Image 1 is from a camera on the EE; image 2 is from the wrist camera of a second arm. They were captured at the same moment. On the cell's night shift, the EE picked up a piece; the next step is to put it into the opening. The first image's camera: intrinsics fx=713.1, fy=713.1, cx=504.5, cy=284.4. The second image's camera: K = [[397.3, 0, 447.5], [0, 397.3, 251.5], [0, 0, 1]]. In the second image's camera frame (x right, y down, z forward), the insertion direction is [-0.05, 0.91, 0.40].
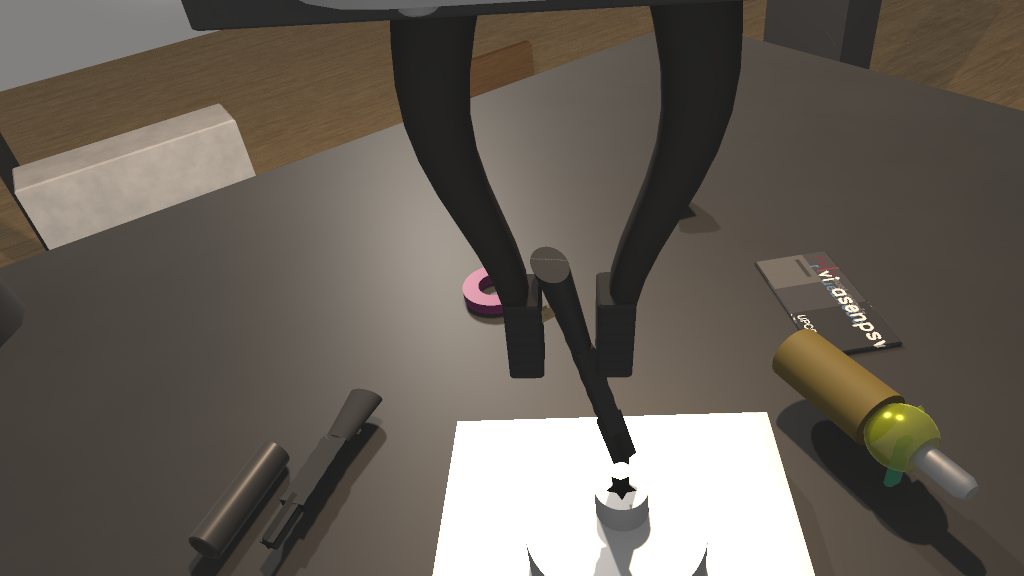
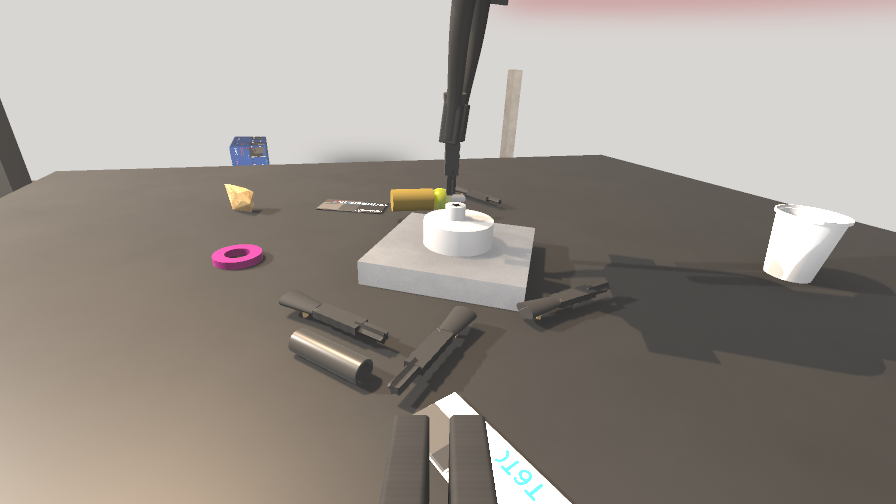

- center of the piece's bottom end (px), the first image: (623, 455)
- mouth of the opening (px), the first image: (621, 486)
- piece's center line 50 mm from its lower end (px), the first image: (567, 311)
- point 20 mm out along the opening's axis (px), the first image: (619, 433)
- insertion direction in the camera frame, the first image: [0.12, 0.79, 0.60]
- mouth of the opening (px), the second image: (455, 204)
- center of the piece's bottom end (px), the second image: (450, 193)
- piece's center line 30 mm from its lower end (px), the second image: (452, 149)
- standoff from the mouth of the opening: 7 mm
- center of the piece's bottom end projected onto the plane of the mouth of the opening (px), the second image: (449, 203)
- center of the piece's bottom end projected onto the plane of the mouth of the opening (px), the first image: (623, 472)
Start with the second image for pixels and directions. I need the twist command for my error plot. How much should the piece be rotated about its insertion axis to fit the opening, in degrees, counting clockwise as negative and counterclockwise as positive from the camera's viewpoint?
-22°
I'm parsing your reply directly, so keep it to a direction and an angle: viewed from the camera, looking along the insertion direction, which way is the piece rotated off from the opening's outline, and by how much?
counterclockwise 22°
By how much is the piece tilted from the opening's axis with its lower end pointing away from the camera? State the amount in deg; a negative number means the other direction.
12
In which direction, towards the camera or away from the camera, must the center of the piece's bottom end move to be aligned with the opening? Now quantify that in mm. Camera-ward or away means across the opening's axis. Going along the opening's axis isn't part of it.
towards, 2 mm
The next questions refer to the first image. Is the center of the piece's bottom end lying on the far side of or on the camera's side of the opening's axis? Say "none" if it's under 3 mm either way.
far side
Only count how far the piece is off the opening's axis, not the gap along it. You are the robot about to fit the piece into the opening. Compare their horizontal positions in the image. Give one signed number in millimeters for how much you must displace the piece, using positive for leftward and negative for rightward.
+1 mm
